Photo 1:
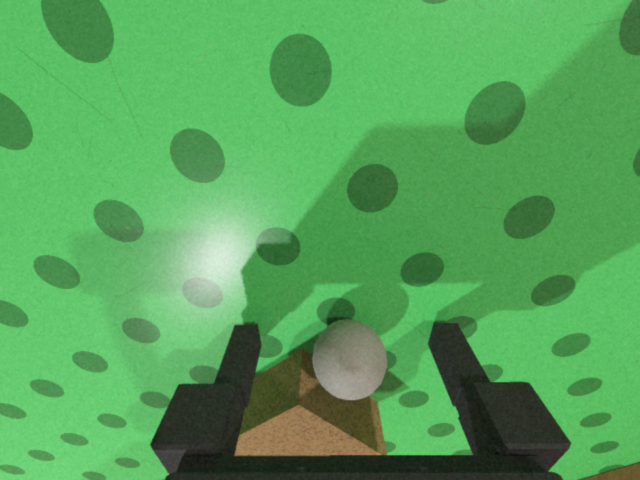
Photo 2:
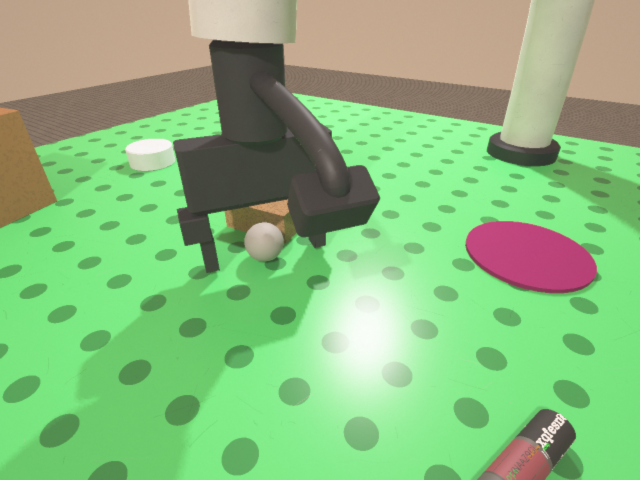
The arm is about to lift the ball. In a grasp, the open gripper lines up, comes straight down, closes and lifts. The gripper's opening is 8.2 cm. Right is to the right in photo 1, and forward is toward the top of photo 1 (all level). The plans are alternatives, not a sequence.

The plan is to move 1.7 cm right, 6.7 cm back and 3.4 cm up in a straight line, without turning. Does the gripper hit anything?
Yes.

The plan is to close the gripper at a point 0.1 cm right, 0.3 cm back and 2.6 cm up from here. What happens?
It slips out of the fingers as they lift.

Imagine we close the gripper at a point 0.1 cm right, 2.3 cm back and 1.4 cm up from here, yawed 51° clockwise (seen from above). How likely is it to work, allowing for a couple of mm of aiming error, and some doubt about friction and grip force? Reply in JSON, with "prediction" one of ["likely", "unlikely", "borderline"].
{"prediction": "unlikely"}
